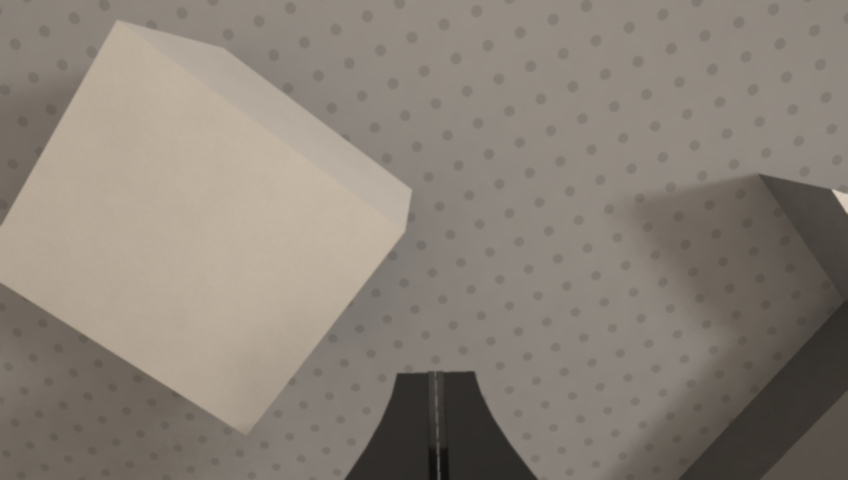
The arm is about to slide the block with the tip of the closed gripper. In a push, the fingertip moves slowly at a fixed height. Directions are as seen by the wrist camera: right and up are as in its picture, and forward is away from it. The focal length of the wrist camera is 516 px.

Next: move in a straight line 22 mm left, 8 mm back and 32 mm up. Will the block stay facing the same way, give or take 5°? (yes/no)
no

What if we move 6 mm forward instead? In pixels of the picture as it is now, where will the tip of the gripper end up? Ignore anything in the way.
(435, 381)

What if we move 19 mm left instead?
(356, 389)
